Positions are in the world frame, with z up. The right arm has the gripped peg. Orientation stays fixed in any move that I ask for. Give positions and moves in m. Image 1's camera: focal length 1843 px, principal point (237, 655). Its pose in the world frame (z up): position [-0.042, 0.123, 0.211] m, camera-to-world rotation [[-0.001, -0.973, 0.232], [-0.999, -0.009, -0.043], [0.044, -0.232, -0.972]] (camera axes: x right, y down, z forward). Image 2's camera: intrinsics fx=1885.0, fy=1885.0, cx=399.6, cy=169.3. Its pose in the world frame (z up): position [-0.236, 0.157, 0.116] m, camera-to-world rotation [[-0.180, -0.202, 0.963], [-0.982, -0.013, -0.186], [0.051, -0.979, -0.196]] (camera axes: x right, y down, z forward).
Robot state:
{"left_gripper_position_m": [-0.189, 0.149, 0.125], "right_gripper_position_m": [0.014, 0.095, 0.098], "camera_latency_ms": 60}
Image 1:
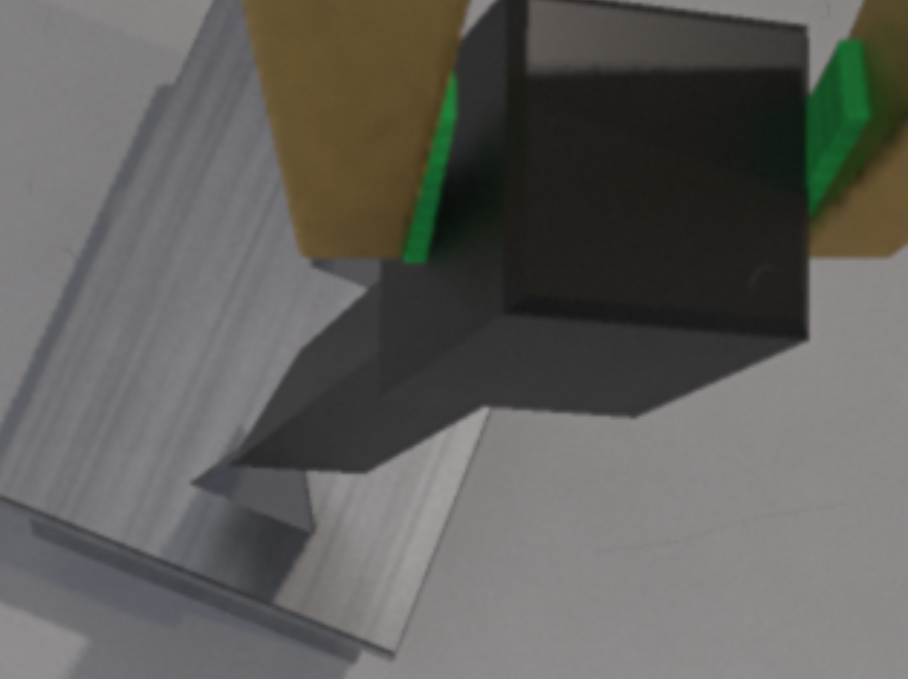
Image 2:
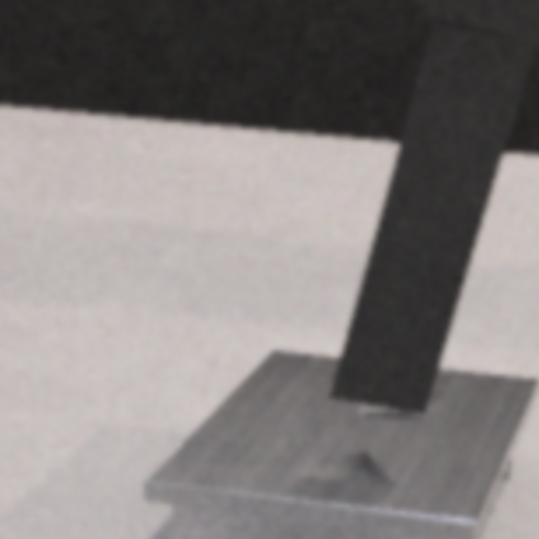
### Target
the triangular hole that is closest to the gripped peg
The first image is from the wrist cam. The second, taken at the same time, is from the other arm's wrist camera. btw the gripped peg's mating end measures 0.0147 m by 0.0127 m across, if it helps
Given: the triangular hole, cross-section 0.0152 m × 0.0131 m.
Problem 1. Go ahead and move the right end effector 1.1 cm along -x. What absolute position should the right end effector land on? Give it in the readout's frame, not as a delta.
[0.003, 0.095, 0.098]
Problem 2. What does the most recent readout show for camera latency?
60 ms
